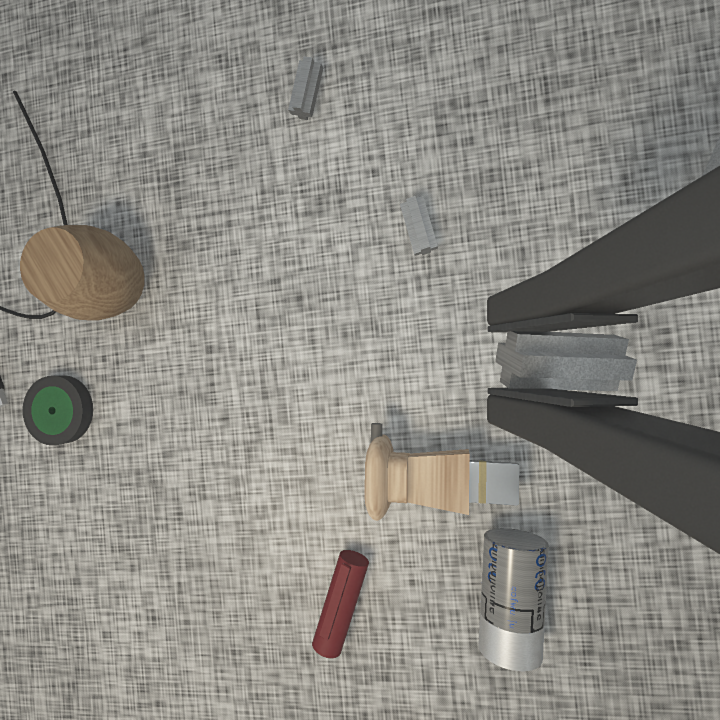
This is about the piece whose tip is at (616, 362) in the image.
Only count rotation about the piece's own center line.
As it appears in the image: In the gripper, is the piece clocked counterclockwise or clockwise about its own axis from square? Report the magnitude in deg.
clockwise, 15 deg

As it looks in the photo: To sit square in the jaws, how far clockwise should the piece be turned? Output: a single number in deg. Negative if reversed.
-15

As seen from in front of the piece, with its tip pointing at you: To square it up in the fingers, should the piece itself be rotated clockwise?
yes

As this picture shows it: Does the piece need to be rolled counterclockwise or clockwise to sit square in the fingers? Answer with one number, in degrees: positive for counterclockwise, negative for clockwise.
15
